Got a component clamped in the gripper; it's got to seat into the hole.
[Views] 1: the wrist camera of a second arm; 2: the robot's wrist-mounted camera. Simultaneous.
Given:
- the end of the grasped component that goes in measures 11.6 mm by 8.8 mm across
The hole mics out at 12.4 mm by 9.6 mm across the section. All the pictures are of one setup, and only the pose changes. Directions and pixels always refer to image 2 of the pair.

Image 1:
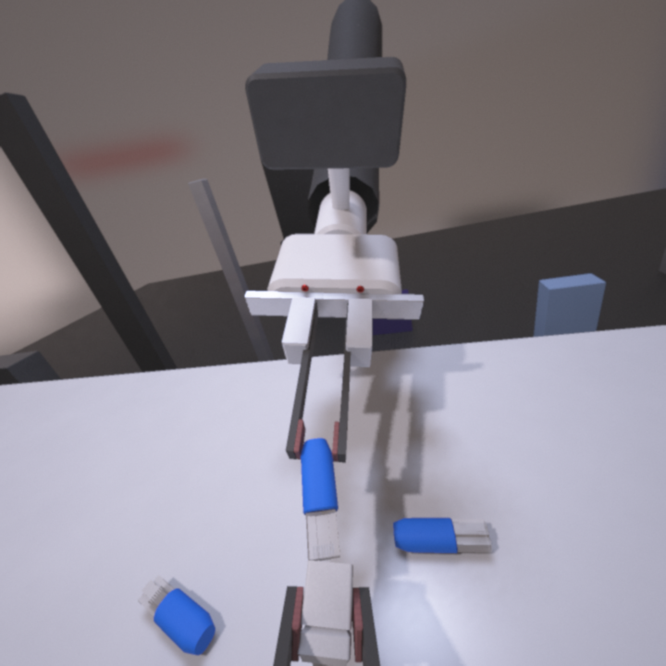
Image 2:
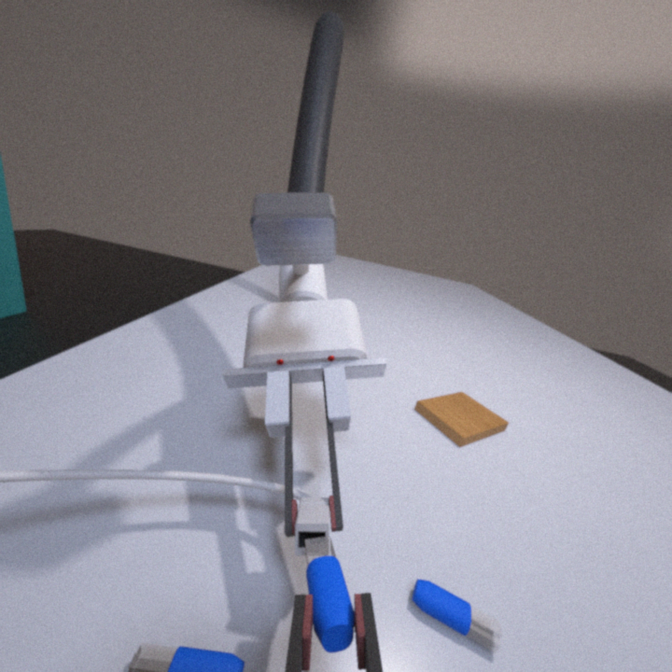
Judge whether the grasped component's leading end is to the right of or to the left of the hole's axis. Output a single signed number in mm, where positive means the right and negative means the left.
2.8
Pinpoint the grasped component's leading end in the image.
[317, 544]
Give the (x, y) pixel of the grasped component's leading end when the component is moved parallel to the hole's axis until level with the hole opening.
[317, 542]

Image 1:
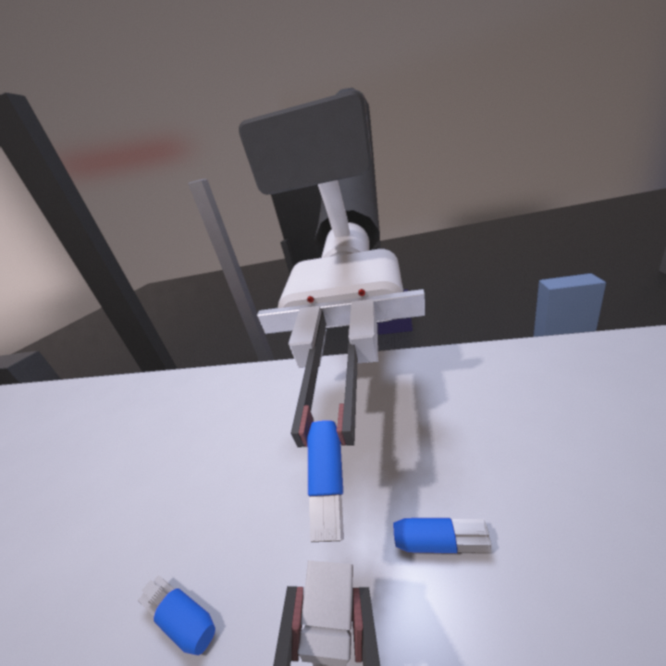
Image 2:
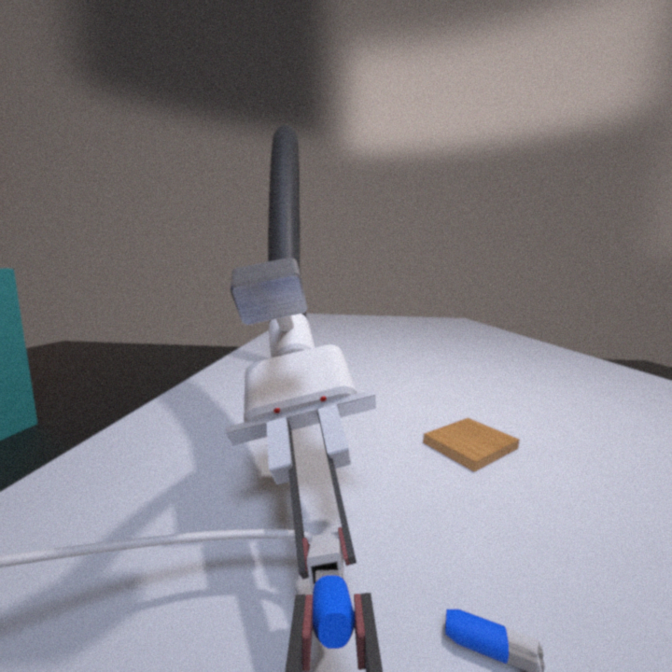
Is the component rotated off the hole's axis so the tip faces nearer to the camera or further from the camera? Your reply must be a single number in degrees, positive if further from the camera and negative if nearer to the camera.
11
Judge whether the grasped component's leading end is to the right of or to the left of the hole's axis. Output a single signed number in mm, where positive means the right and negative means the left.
1.9
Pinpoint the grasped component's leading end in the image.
[328, 579]
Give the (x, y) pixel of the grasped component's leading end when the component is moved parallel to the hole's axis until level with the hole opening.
[329, 570]

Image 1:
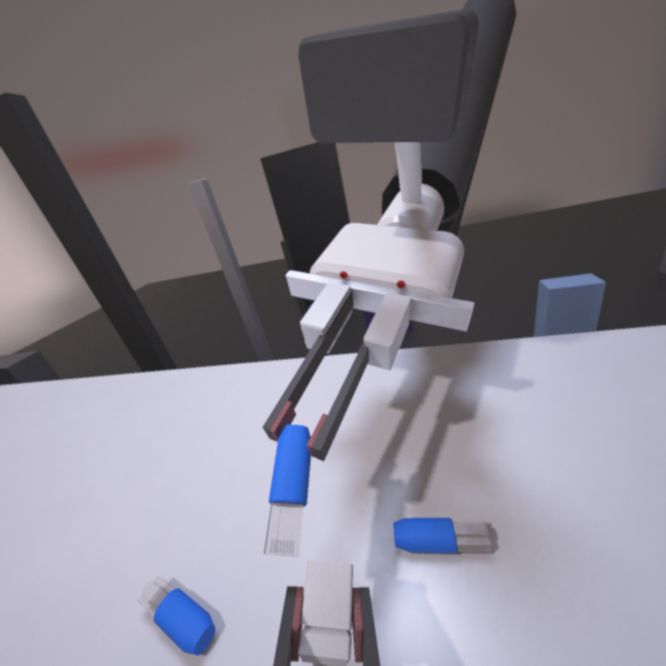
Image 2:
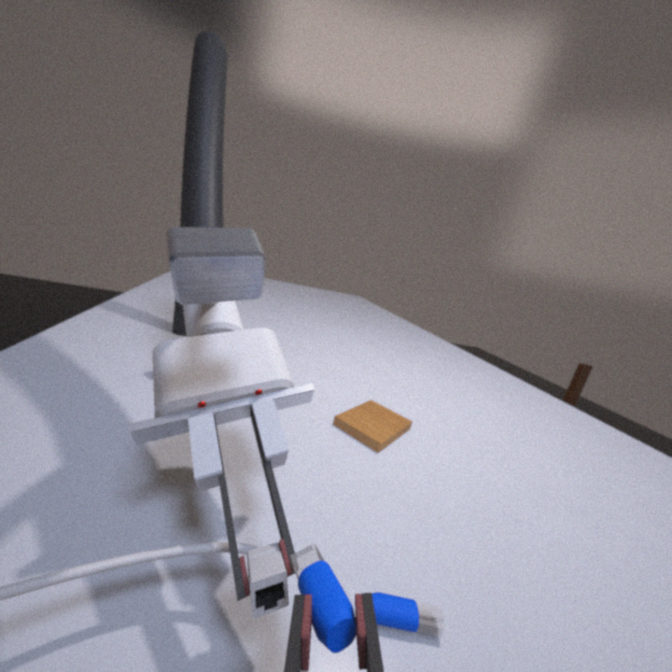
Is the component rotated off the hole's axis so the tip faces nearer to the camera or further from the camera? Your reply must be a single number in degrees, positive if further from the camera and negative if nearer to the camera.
1
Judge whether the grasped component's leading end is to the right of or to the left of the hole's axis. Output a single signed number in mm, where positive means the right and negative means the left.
18.0
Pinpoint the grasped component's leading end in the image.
[304, 555]
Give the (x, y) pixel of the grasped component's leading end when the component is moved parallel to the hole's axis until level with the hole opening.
[304, 555]

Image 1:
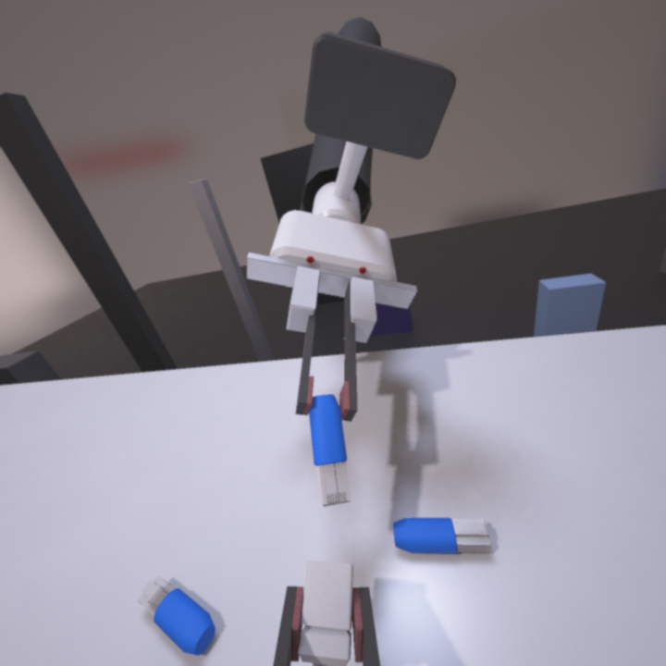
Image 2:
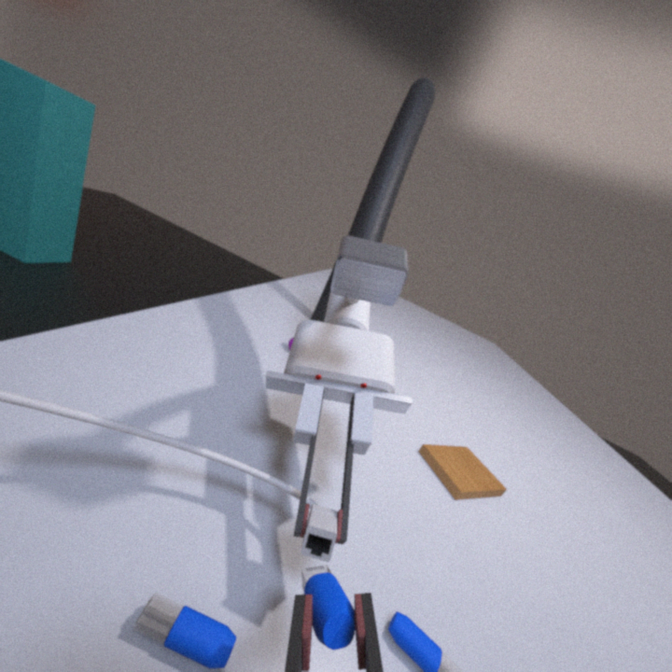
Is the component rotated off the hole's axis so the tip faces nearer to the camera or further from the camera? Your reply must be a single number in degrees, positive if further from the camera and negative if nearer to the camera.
17
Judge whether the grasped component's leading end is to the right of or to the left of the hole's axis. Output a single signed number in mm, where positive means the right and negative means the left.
-0.3
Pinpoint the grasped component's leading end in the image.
[314, 575]
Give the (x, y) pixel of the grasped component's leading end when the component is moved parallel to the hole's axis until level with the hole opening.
[317, 547]

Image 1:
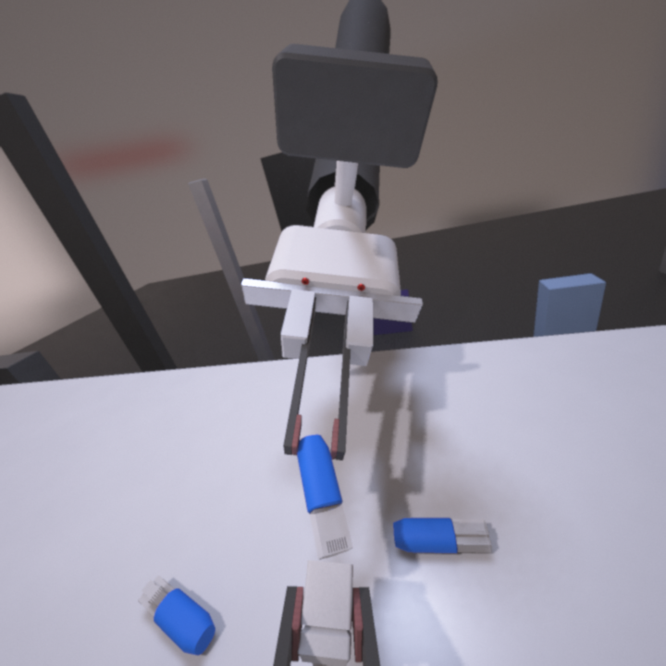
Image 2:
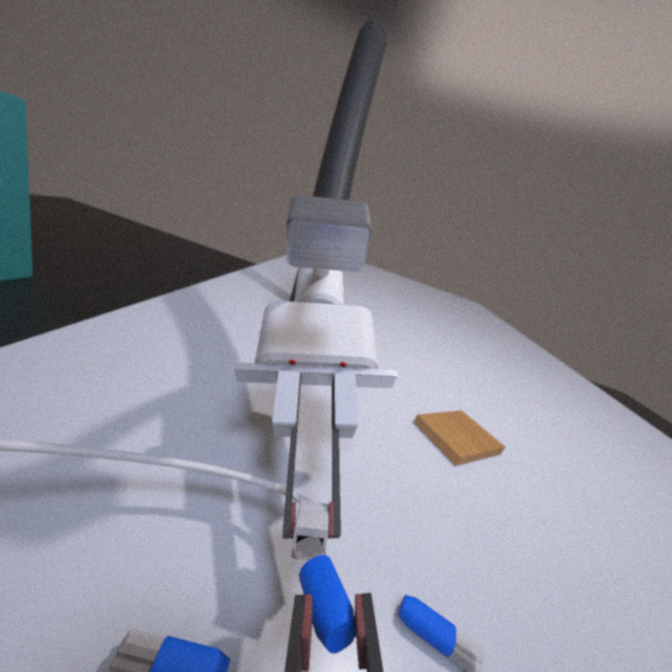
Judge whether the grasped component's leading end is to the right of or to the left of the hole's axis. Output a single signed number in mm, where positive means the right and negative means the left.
-1.4
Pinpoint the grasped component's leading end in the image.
[306, 545]
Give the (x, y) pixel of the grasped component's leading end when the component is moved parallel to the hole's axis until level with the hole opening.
[306, 540]
